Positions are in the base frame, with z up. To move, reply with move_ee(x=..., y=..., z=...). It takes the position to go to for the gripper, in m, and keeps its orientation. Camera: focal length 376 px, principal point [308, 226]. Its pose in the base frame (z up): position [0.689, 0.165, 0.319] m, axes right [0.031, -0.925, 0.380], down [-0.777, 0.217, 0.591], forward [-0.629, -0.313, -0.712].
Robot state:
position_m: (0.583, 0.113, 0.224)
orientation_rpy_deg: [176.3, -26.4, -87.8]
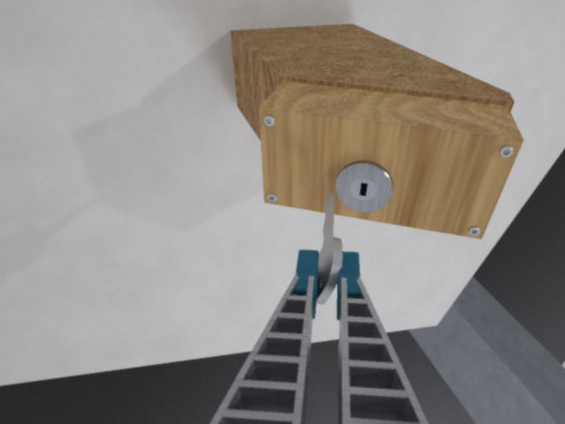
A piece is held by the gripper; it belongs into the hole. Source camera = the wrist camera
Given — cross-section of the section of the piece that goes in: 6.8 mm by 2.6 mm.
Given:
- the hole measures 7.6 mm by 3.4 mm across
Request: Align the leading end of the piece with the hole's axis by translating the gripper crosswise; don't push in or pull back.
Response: move_ee(x=0.583, y=0.101, z=0.233)

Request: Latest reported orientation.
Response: [176.3, -26.4, -87.8]

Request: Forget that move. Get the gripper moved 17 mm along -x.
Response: move_ee(x=0.566, y=0.113, z=0.224)
